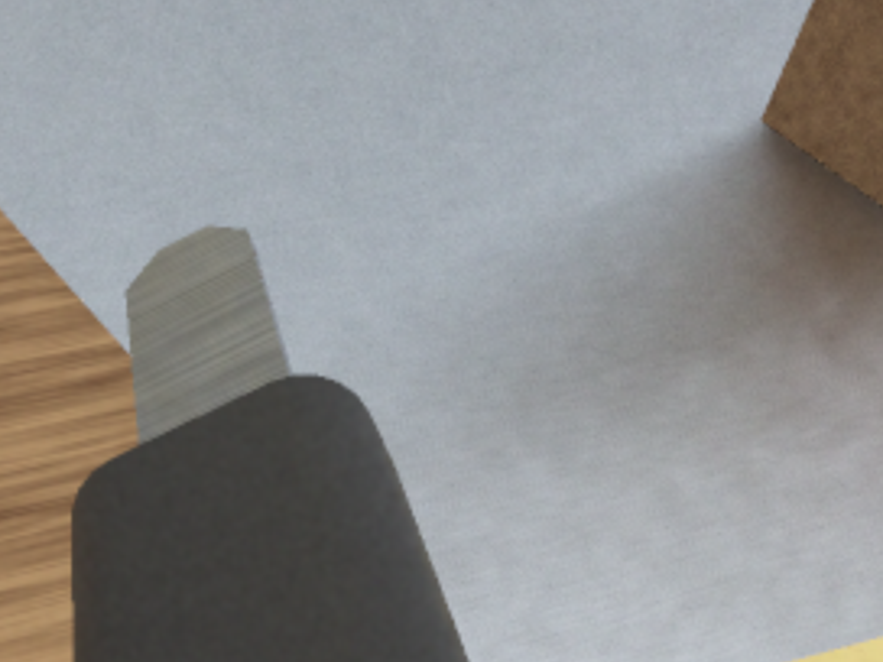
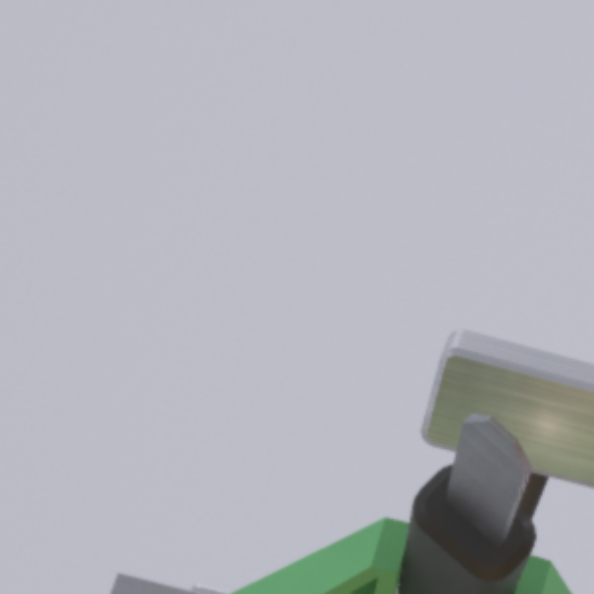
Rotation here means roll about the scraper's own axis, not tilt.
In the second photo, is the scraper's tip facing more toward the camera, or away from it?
Toward

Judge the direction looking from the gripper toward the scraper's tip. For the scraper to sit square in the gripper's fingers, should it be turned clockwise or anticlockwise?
Clockwise

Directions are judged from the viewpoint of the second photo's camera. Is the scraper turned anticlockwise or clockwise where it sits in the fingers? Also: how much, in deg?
Clockwise, 27°

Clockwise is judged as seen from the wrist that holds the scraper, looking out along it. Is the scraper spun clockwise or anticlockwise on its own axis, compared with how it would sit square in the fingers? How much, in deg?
Anticlockwise, 27°

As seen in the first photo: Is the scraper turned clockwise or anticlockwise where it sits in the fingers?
Anticlockwise
